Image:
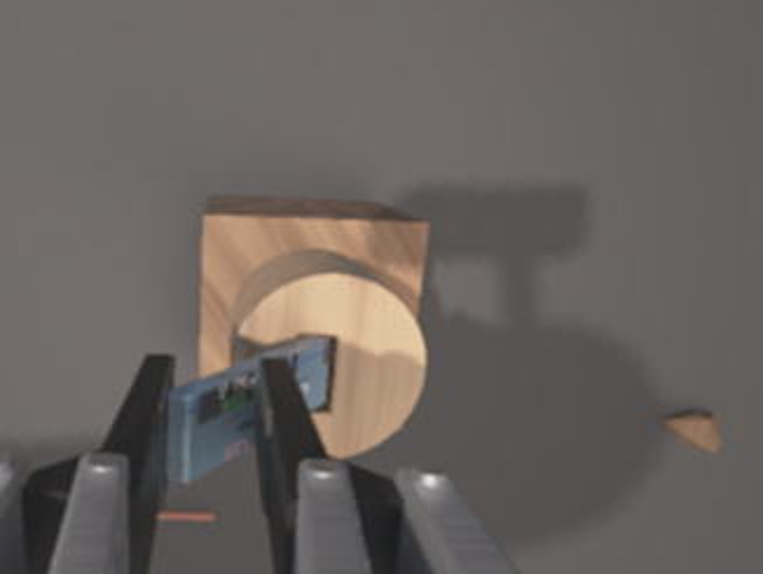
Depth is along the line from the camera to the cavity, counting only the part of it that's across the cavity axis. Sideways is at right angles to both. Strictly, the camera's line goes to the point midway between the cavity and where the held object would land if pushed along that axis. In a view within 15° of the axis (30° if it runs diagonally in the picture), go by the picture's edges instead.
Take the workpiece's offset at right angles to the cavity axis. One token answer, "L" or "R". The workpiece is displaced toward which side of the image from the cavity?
R

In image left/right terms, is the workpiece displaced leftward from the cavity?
No

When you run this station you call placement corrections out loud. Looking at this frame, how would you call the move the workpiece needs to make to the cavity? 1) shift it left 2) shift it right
1

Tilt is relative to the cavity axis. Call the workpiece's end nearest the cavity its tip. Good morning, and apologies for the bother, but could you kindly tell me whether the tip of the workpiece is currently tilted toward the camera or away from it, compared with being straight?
Away

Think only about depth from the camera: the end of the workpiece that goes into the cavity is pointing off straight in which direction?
Away from the camera

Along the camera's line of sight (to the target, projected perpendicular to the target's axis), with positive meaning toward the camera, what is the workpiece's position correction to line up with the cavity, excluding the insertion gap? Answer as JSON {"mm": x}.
{"mm": -3.7}

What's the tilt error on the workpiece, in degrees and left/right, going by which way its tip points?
28.2° right

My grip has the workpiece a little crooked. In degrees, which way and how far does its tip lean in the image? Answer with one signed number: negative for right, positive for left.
-28.2°

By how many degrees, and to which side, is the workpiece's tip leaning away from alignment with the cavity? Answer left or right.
28.2 degrees, right
